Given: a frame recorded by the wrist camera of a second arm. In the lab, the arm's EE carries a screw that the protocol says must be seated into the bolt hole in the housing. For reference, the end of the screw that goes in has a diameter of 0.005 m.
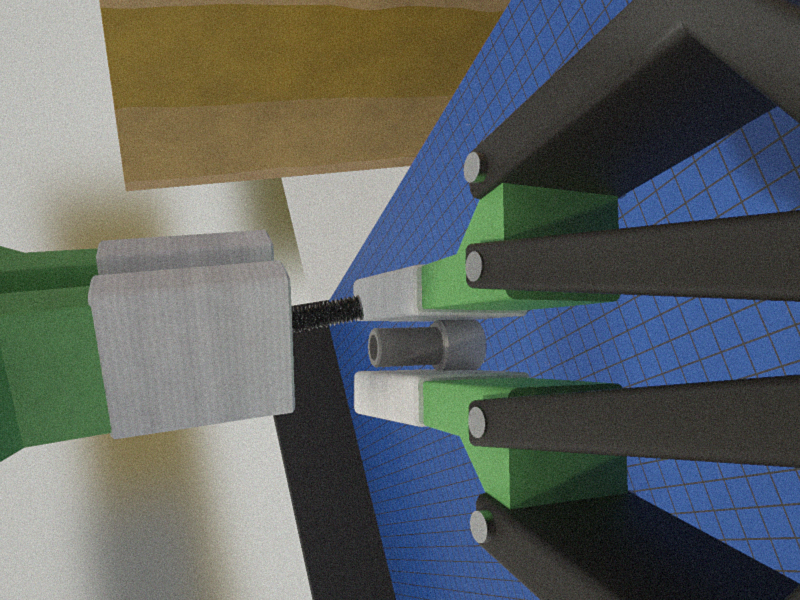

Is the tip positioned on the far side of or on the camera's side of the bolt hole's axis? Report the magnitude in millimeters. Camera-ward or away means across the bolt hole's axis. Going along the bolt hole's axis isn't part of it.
camera's side, 14.9 mm

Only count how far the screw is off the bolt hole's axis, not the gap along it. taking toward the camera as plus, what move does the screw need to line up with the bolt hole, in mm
-14.9 mm

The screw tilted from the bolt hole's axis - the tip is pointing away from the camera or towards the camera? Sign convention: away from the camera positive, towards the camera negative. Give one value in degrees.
-8.8

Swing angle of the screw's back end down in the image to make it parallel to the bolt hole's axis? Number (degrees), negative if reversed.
-10.3

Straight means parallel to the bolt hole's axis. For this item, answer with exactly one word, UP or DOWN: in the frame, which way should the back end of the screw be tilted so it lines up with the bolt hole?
UP

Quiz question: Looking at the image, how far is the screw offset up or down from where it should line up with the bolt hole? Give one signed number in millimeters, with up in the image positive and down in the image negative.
+8.1 mm

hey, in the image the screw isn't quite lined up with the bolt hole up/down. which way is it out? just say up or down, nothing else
up
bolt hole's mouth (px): (373, 347)
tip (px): (360, 307)
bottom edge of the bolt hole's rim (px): (373, 360)
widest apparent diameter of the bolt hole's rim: 26 px
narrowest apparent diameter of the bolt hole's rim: 8 px
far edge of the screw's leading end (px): (359, 307)
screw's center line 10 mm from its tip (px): (307, 317)
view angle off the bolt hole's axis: 72.3°
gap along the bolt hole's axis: 7.1 mm
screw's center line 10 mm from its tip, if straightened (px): (308, 307)
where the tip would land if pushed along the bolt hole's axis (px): (396, 306)
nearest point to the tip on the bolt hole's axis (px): (340, 348)
